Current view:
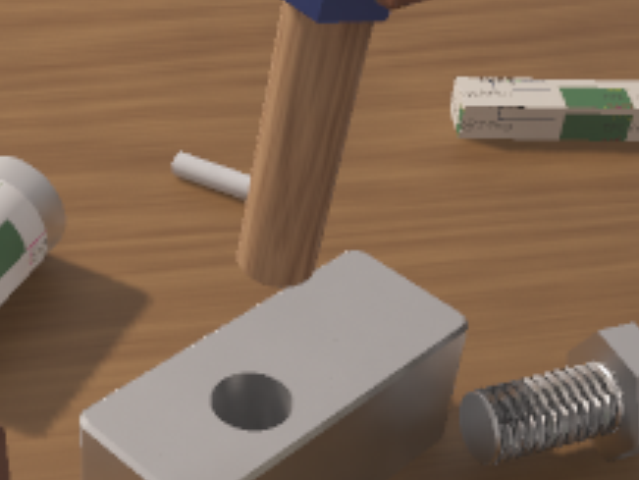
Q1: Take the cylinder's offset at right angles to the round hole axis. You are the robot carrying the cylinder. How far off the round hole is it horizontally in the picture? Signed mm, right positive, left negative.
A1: +2.3 mm

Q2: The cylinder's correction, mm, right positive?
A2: -2.3 mm

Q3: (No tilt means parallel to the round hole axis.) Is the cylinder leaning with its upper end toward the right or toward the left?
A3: Its upper end is leaning toward the right.

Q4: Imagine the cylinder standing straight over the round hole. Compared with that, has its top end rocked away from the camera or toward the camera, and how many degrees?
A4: Toward the camera, 4 degrees.

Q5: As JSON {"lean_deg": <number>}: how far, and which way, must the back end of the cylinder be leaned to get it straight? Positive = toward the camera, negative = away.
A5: {"lean_deg": -4}

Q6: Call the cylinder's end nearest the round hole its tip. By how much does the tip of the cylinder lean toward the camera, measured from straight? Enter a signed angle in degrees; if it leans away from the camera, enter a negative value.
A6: -4°
